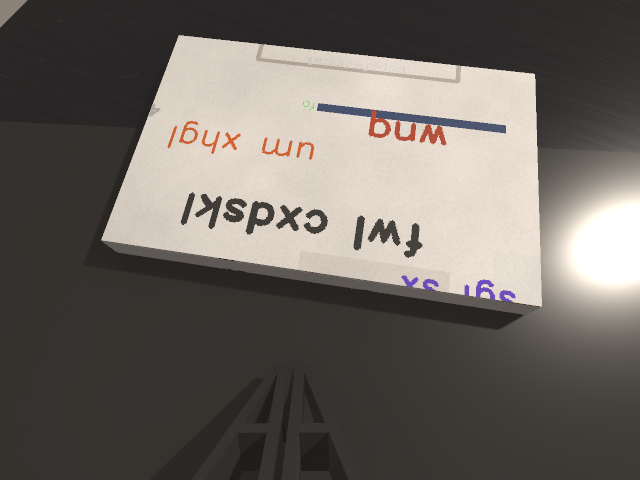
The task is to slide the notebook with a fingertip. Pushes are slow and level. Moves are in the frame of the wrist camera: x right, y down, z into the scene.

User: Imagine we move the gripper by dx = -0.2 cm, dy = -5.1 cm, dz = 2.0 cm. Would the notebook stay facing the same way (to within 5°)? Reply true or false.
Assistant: false

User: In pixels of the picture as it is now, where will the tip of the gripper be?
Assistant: (291, 196)

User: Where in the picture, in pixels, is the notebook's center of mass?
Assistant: (333, 160)

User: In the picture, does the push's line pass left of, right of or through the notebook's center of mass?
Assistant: Left of it
